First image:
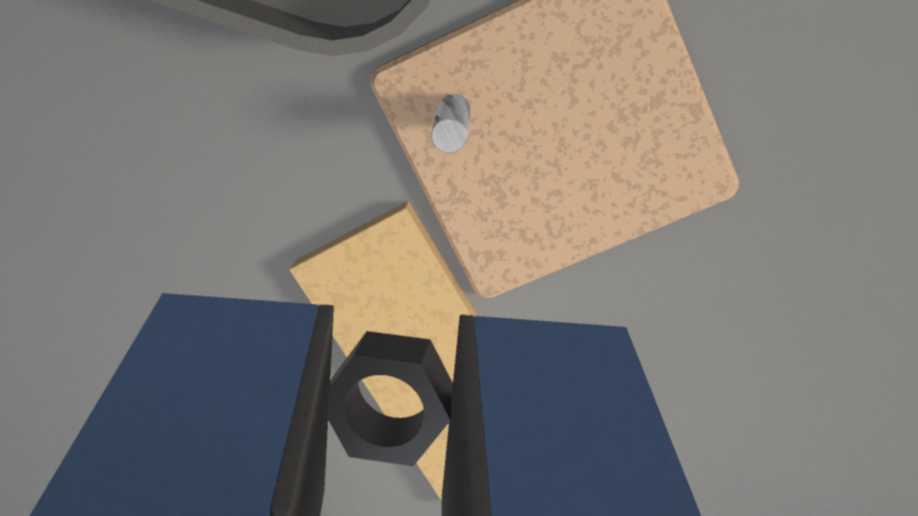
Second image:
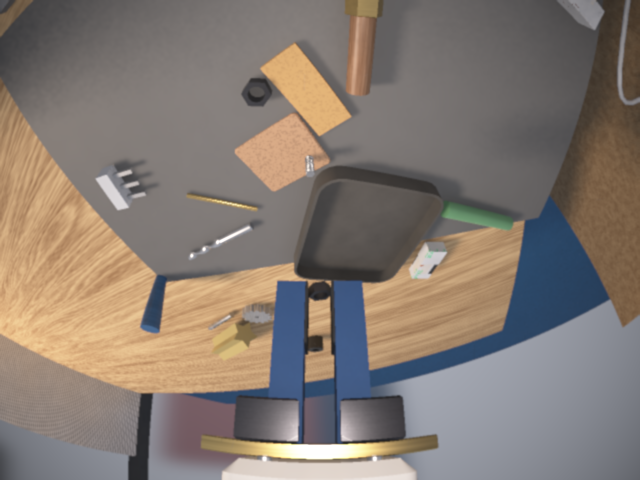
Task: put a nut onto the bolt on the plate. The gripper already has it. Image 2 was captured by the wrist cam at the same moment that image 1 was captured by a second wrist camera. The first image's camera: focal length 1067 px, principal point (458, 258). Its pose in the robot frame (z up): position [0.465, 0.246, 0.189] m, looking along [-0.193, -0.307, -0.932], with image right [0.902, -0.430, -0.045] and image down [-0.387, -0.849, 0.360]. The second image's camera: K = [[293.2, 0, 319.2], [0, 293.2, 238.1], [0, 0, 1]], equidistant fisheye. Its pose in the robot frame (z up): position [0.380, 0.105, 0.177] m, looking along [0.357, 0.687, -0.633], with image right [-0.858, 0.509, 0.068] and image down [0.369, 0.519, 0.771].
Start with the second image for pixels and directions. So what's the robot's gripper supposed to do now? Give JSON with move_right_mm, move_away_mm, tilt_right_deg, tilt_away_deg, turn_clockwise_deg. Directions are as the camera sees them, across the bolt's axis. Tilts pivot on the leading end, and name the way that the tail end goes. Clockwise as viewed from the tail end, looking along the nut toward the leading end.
{"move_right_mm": 0.0, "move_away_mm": -0.1, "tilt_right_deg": -5, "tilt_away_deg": 0, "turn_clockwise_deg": 0}
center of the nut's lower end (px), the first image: (395, 383)
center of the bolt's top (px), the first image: (448, 136)
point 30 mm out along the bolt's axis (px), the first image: (436, 192)
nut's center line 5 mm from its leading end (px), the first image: (384, 411)
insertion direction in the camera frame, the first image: [0.05, -0.36, 0.93]
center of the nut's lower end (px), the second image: (318, 286)
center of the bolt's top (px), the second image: (310, 174)
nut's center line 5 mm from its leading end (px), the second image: (320, 295)
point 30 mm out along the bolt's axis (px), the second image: (312, 205)
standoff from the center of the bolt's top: 8.52 cm
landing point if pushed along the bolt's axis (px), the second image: (310, 174)
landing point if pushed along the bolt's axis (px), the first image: (449, 135)

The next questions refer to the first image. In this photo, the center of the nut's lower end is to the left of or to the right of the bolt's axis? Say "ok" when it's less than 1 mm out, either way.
ok
